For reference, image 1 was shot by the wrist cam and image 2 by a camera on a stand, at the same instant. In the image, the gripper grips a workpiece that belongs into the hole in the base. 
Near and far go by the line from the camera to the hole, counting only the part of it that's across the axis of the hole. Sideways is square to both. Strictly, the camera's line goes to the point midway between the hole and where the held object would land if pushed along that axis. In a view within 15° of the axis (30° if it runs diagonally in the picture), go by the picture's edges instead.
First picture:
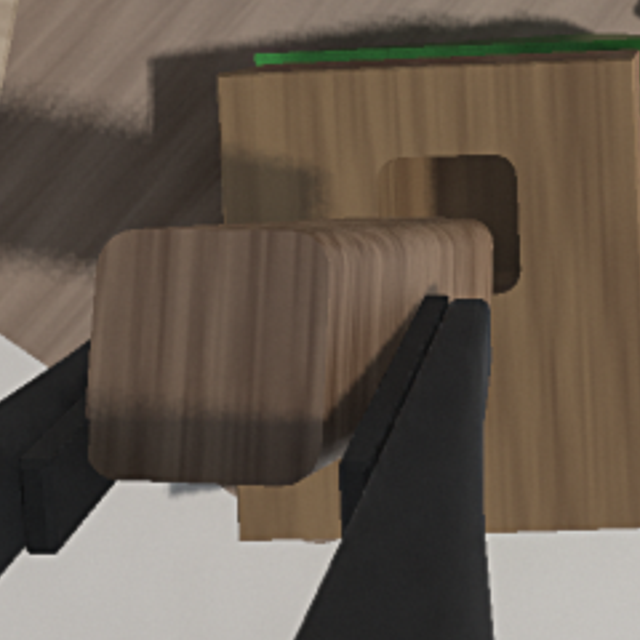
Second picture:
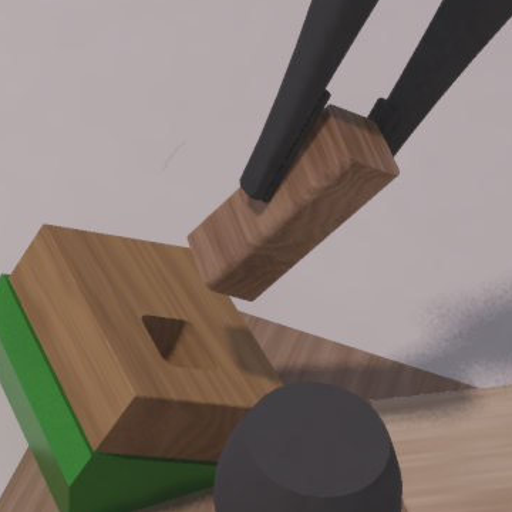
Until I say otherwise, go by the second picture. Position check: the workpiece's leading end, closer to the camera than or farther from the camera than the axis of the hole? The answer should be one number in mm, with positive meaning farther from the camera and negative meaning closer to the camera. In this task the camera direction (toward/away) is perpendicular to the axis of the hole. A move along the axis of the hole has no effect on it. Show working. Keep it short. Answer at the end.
The second picture: leading end at (221, 267), hole at (179, 342)
The first picture: leading end at (412, 299), hole at (448, 225)
Let g be the gap along the axis, d the offset away from the second picture's camera, and s the offset to the right in the second picture
s ≈ -2.8 mm
In the second picture it looks 21.7 mm out along the axis: 0.86 g + 0.5 d = 21.7
In the first picture it looks 8.8 mm out along the axis: 0.26 g + 0.97 d - 0.04 s = 8.8
Solving: g = 23.7 mm, d = 2.6 mm
So: +2.6
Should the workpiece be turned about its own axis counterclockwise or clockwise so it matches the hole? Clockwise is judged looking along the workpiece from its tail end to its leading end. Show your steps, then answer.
Across its leading end, its midline runs from (210, 239) to (231, 296)
Matched to the hole, that would run from (209, 239) to (232, 296)
So it's rolled about 2° clockwise
So: counterclockwise
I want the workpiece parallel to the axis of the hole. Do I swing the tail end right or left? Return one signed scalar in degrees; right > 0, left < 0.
-10
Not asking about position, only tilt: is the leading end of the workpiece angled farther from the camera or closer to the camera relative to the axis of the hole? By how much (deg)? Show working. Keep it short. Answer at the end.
If it were straight, the workpiece would be seen about 63° from end-on
It's seen about 60° from end-on
Its tail end leans 63 - 60 = 3° closer to the camera, so its leading end points farther from the camera
So: farther, 3°
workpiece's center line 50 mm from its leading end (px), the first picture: (221, 351)
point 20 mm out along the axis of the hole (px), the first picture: (418, 258)
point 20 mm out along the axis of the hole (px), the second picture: (219, 288)
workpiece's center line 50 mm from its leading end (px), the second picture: (356, 146)
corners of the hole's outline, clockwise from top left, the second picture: (137, 313), (192, 321), (222, 372), (166, 365)
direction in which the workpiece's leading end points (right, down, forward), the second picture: [-0.56, 0.61, 0.56]
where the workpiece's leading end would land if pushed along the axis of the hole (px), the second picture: (174, 332)
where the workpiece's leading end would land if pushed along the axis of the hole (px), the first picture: (449, 254)
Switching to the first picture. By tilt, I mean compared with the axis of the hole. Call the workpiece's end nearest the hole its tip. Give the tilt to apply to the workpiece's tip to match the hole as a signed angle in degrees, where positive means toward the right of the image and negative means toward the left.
-5°
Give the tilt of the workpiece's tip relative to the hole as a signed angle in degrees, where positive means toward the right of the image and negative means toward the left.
+5°
